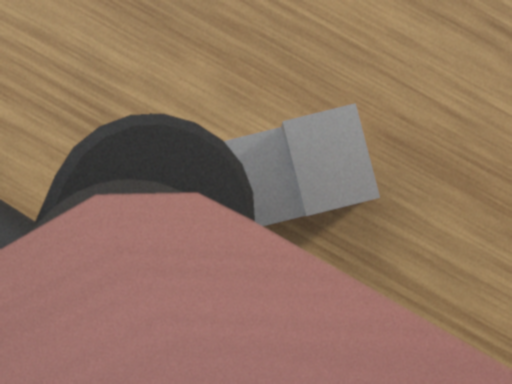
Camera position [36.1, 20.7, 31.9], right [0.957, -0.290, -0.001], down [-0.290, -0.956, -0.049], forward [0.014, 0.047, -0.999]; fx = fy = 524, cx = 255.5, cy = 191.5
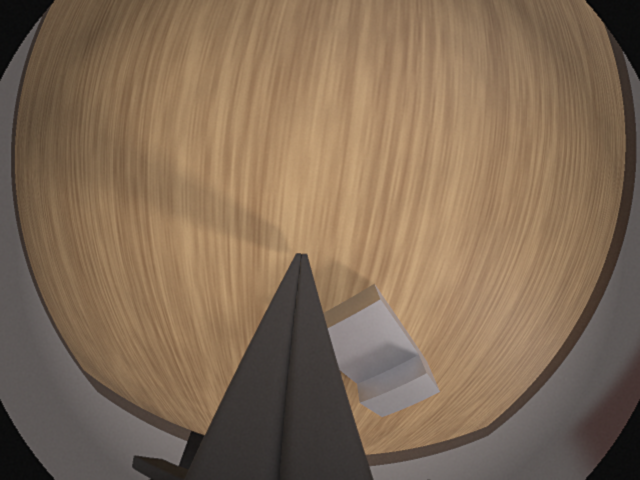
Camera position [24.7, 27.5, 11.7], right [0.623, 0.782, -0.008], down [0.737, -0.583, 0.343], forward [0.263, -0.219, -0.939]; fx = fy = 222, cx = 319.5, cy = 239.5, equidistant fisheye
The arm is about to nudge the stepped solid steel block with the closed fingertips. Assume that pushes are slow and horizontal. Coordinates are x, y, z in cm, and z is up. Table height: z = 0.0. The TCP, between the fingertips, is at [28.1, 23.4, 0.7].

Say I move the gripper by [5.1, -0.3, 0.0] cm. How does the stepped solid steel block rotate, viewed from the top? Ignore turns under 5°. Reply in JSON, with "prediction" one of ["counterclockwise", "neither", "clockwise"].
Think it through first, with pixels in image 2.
The push goes from [302, 259] to [350, 319].
In image 2, it goes mostly down.
The center of mass is at [384, 365]. Projected to the push's height, it's at [383, 359].
The push's line passes through the center of mass.
Pushing down, through the center of mass, slides it with almost no turn.
Answer: {"prediction": "neither"}

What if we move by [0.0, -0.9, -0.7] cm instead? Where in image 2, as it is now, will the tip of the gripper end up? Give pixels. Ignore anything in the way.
[291, 263]

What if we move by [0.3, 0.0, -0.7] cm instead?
[306, 258]
